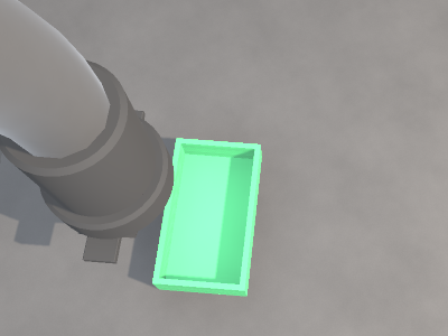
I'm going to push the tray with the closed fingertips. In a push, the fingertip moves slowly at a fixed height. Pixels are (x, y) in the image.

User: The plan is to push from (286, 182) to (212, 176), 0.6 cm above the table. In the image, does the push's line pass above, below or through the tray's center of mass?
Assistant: Above it

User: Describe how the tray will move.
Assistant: It slides, and turns counterclockwise by about 30° (seen from above).
